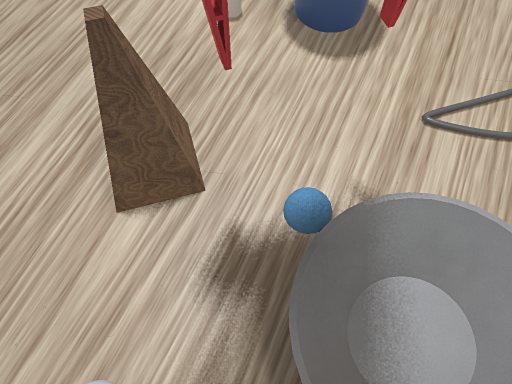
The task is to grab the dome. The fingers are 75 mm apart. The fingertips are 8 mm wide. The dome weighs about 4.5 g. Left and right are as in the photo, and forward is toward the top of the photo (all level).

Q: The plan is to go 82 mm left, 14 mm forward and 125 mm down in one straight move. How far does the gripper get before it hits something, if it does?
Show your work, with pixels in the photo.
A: Path of the gripper's tip: [308, 41] to [175, 165]
Height above the table: 107 mm to -18 mm
After 61 mm, a finger hits the wooden pyramid at [166, 120].
Answer: About 61 mm
